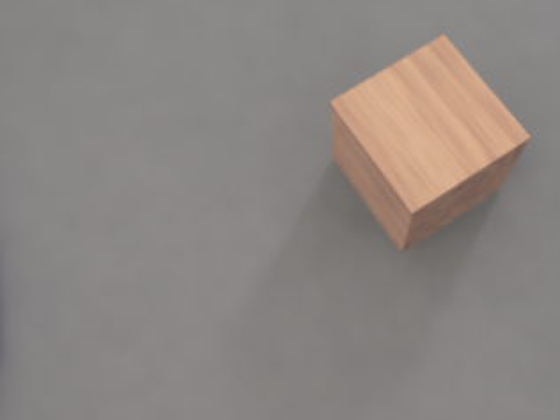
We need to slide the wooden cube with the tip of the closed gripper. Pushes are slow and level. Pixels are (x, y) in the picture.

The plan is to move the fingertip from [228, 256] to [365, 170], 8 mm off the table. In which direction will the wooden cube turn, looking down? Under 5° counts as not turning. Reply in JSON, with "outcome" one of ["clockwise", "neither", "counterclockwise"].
{"outcome": "clockwise"}
